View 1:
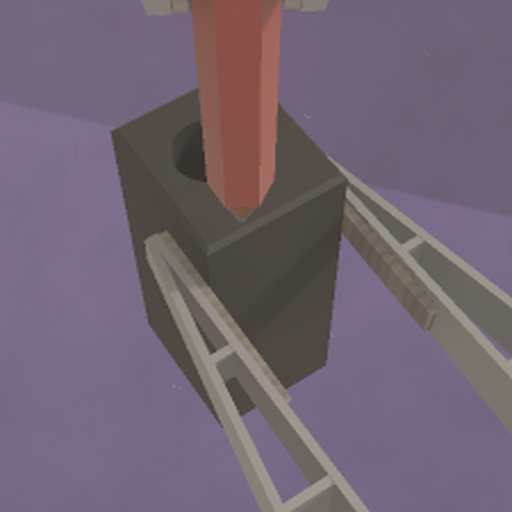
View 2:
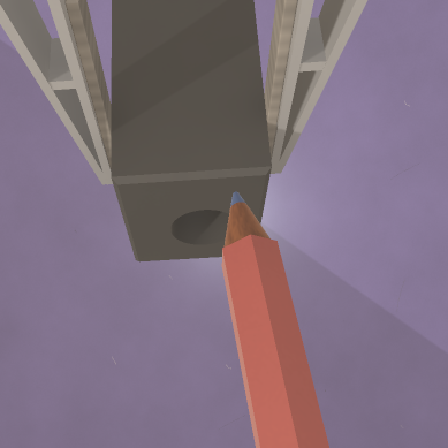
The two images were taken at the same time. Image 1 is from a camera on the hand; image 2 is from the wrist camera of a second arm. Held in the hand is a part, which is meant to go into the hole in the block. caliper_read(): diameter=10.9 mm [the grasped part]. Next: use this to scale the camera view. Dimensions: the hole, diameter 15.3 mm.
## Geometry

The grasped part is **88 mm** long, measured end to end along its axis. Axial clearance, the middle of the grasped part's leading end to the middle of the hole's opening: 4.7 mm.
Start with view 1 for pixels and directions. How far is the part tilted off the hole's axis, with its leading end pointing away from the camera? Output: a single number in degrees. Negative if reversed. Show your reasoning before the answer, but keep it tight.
If it were straight, the part would be seen about 36° from end-on
It's seen about 26° from end-on
Its rear end leans 36 - 26 = 10° nearer to the camera, so its leading end points further from the camera
Final answer: +10

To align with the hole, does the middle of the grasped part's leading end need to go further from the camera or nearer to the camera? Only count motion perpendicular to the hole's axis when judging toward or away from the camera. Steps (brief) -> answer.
View 1: leading end at [241, 219], hole at [210, 150]
View 2: leading end at [235, 193], hole at [204, 228]
Let g be the gap along the axis, d the offset away from view 1's camera, and s the offset to the right in view 1
s ≈ 5.0 mm
In view 1 it looks -12.3 mm out along the axis: 0.65 g + 0.76 d - 0.02 s = -12.3
In view 2 it looks -5.9 mm out along the axis: 0.86 g + 0.43 d - 0.26 s = -5.9
Solving: g = 4.7 mm, d = -20.1 mm
Final answer: further
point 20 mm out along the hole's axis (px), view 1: [205, 73]
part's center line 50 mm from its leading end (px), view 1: [237, 44]
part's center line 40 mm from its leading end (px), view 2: [279, 392]
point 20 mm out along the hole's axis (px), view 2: [208, 310]
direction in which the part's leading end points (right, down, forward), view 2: [-0.12, -0.89, 0.44]
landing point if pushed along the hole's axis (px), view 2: [233, 172]
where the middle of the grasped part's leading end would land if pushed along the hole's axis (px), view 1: [242, 235]
